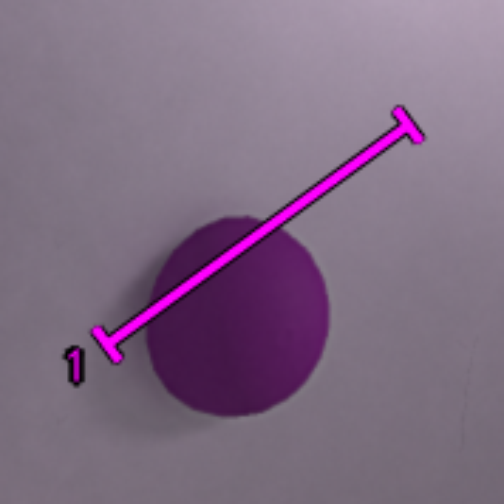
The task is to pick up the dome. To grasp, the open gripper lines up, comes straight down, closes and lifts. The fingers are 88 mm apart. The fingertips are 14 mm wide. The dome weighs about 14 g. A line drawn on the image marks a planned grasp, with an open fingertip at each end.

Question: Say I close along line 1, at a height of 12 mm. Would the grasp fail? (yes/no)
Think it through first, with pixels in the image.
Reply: Open fingertips: (107, 344) and (408, 125)
Way in: clear.
The fingers overlap it by 8 mm from their tips.
They meet a corner or a slope.
That's too steep for friction to hold.
Answer: yes
